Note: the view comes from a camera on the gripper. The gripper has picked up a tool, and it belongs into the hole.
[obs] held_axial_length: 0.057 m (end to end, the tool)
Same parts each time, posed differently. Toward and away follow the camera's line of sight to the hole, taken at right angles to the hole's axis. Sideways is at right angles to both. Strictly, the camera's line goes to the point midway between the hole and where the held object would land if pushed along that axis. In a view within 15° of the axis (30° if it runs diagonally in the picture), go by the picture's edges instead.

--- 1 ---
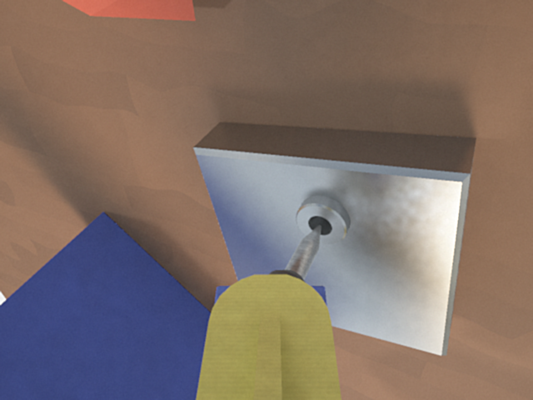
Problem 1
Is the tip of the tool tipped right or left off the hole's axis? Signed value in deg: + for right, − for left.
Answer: 0

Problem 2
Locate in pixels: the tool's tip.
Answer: (319, 226)

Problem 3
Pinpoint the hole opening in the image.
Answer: (320, 225)

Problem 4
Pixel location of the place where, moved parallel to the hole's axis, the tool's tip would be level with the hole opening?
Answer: (320, 225)

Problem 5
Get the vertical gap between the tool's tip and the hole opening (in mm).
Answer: 0 mm

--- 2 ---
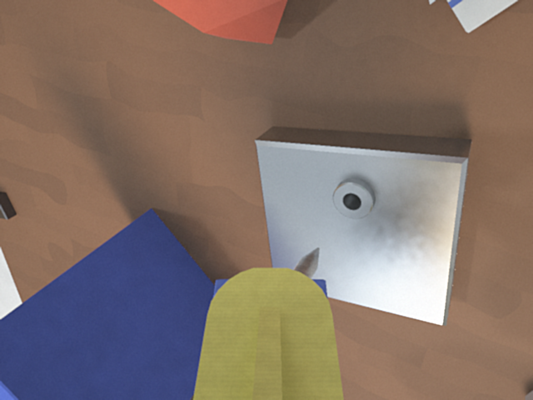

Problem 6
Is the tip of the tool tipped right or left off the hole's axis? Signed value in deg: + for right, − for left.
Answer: -1

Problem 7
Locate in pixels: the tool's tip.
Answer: (318, 248)

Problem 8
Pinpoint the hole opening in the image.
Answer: (351, 201)

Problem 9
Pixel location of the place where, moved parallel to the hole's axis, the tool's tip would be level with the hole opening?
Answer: (354, 192)

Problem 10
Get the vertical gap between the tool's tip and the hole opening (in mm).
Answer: 28 mm

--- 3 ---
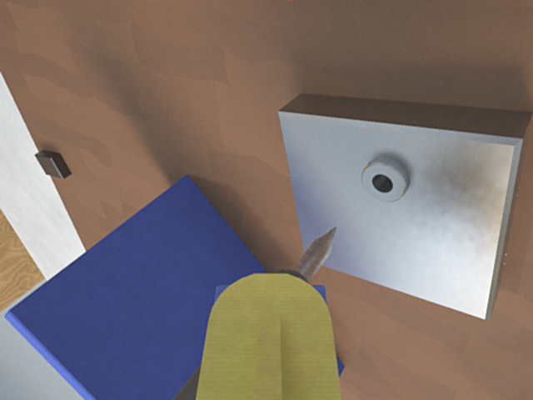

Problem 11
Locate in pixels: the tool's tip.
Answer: (335, 227)

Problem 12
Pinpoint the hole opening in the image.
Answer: (382, 183)

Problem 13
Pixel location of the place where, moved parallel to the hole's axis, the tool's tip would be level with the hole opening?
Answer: (378, 171)

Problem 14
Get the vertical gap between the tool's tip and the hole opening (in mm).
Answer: 23 mm

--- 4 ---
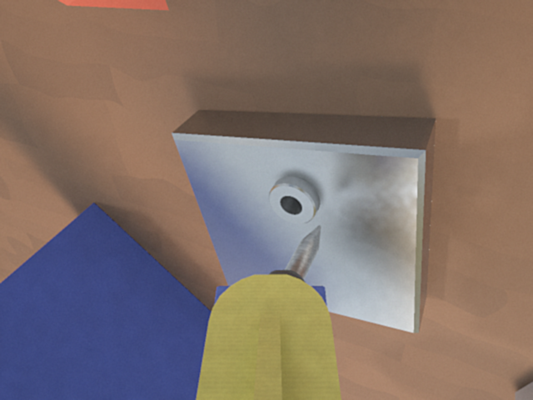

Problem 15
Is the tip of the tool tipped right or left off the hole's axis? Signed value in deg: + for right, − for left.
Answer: 0

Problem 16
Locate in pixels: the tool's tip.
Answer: (319, 226)

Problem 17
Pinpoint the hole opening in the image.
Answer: (291, 205)

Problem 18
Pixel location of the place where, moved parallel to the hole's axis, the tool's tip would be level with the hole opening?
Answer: (324, 216)

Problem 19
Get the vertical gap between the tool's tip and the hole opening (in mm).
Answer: 3 mm
